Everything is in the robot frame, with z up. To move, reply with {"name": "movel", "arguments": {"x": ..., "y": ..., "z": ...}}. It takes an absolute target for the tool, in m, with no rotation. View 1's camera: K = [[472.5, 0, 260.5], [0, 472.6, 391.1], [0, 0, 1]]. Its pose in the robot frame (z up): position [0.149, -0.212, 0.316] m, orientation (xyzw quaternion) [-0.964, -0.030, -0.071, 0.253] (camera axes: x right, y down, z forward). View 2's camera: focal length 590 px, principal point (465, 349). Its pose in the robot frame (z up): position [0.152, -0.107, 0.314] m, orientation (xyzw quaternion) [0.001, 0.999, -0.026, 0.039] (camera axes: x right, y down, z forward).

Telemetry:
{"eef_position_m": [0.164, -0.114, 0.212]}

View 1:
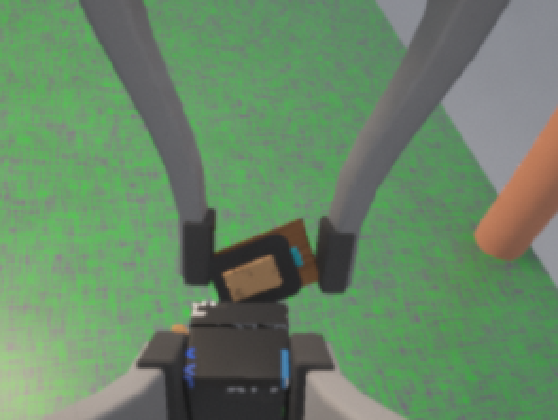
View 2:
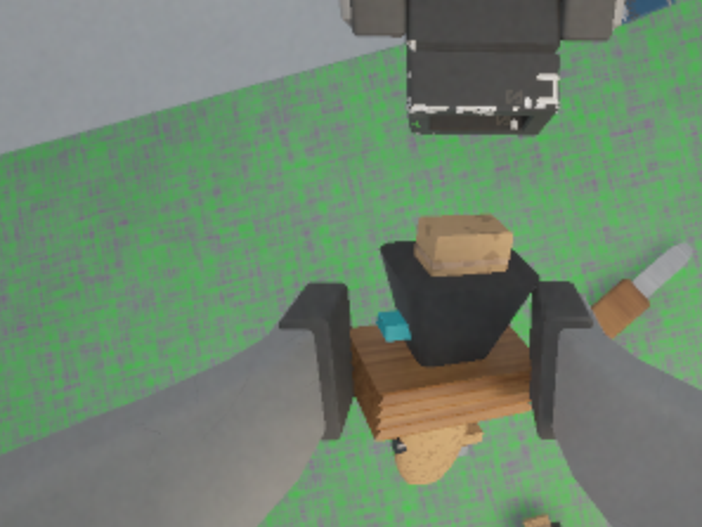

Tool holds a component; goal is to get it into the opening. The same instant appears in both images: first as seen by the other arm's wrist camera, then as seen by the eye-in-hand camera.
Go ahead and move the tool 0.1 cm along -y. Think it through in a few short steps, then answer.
Now at [0.164, -0.114, 0.212]
Move by [0.000, -0.001, 0.000]
x: 0.164 + 0.000 = 0.164
y: -0.114 - 0.001 = -0.115
z: 0.212 + 0.000 = 0.212
Answer: {"name": "movel", "arguments": {"x": 0.164, "y": -0.115, "z": 0.212}}
